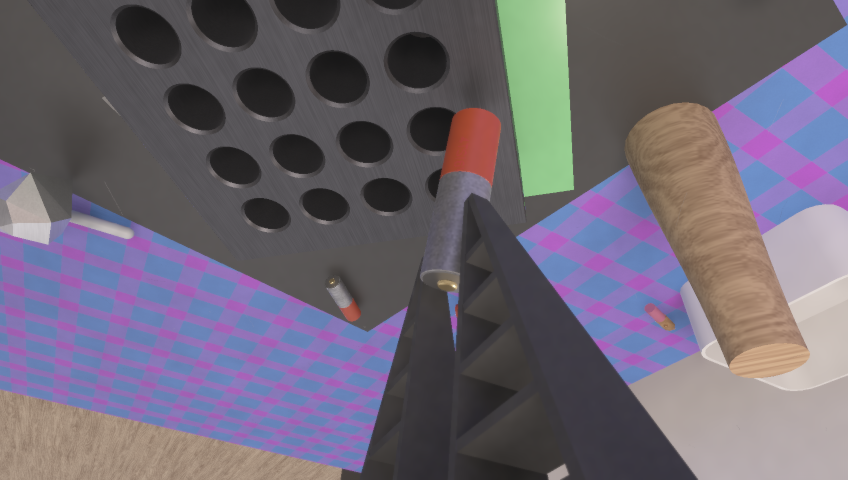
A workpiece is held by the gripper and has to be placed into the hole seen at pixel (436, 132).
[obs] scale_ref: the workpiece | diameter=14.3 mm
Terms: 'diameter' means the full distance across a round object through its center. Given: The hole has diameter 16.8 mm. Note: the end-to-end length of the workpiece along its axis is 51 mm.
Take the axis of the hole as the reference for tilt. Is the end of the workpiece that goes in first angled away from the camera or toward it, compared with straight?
toward
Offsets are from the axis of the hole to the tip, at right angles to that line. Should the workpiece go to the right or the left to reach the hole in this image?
The left
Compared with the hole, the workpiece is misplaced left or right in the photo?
Right
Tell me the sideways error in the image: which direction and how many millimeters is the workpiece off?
Right, 12.2 mm
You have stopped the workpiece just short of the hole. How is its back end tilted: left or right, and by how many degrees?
Left, 9°
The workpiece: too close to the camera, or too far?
Too close
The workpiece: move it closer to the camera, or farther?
Farther
